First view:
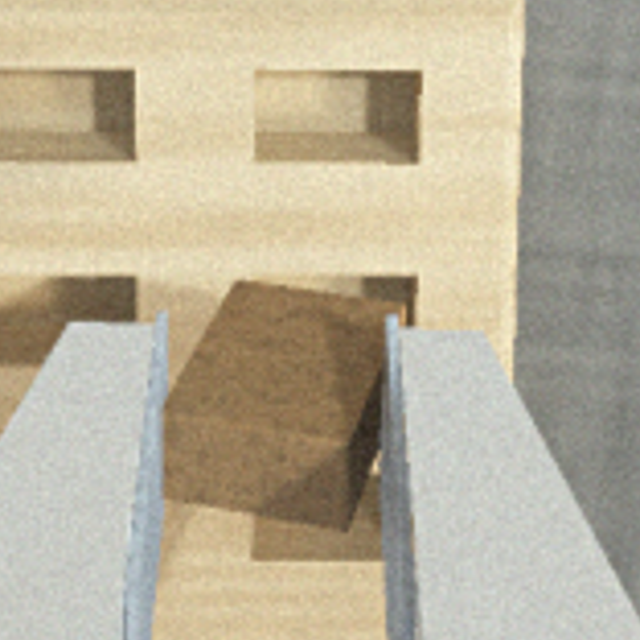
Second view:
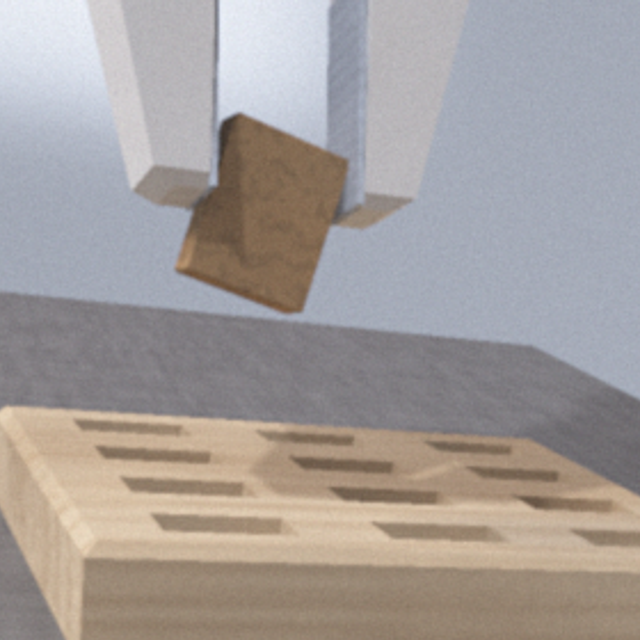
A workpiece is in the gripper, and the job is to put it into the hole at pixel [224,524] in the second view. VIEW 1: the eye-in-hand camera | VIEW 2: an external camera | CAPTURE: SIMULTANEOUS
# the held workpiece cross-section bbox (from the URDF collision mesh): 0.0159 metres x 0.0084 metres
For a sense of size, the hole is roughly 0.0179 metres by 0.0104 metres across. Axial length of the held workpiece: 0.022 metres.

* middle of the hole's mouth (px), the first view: (337, 116)
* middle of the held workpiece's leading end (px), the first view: (320, 329)
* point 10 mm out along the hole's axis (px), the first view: (339, 147)
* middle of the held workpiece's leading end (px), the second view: (237, 293)
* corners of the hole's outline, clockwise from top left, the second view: (148, 512), (281, 518), (301, 536), (163, 531)
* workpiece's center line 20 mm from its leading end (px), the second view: (283, 149)
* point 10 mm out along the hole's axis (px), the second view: (229, 450)
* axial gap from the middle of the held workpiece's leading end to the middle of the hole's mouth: 29.2 mm
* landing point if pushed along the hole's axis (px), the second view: (223, 507)
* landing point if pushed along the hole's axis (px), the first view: (316, 212)
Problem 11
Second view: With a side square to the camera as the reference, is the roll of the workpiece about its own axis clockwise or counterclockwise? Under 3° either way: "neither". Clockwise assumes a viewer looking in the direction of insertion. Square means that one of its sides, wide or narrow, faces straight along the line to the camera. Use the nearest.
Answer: counterclockwise
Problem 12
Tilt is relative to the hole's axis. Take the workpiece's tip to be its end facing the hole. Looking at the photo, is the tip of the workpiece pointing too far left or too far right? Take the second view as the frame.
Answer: It's pointing too far left.
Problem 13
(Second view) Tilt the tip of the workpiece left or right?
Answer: Right
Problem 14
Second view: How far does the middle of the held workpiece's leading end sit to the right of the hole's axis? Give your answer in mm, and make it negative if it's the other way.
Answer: -0.4
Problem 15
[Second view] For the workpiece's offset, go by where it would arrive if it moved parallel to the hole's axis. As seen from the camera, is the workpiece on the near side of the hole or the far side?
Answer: far
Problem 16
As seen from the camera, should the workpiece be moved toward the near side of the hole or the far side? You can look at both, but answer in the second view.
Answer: near
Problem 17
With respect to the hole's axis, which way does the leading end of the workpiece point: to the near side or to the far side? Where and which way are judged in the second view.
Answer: near side
